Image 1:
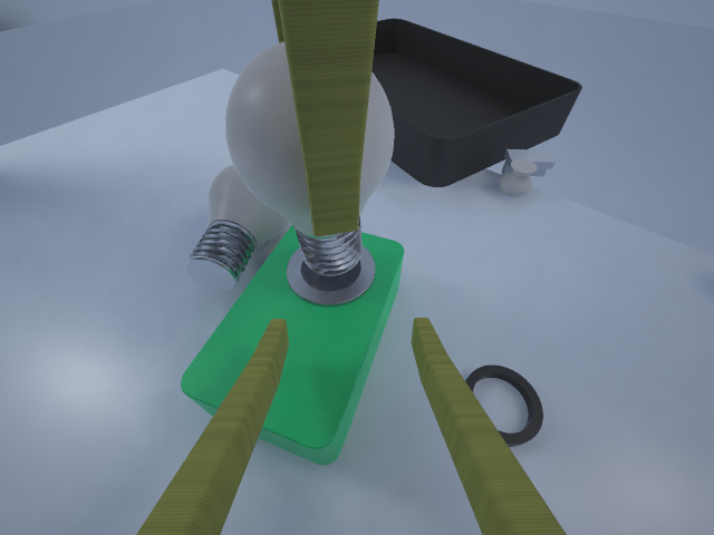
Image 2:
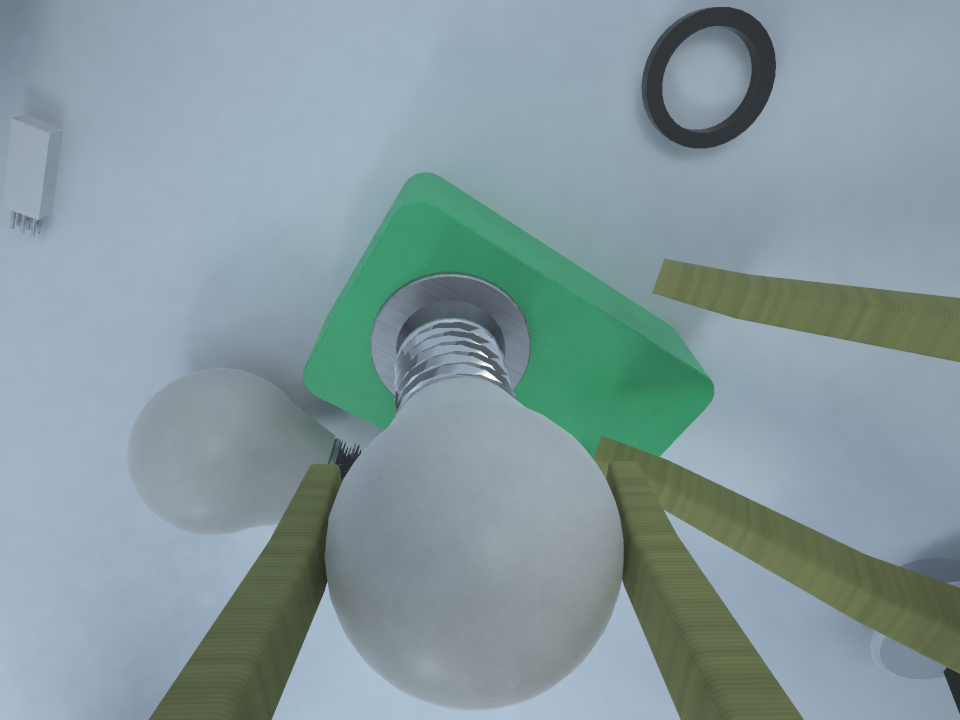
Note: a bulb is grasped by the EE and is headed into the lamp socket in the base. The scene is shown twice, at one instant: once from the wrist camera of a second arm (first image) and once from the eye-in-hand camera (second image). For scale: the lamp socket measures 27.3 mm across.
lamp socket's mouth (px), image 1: [331, 266]
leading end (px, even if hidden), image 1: [332, 252]
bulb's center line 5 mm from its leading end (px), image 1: [331, 245]
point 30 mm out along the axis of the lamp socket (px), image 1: [325, 216]
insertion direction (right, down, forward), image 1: [0.00, 0.64, 0.77]
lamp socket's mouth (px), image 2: [451, 350]
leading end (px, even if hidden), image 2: [449, 363]
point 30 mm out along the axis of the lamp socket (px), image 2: [449, 417]
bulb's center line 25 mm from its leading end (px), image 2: [458, 428]
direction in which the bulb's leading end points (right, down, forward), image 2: [-0.13, -0.53, 0.84]
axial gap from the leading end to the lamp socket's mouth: 9.0 mm
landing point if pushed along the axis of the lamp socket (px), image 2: [449, 345]
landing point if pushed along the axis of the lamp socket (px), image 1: [334, 265]
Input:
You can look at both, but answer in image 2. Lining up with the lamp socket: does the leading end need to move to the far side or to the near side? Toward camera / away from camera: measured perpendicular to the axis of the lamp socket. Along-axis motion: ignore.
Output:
far side
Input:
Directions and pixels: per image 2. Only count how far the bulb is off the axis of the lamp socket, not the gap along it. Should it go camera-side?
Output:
No.
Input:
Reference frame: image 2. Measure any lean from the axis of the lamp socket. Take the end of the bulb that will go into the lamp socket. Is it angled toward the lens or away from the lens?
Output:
Toward the lens
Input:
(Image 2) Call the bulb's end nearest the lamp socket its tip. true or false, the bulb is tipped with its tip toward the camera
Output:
true
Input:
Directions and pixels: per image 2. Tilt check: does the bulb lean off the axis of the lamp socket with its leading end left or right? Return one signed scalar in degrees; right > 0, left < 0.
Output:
-5
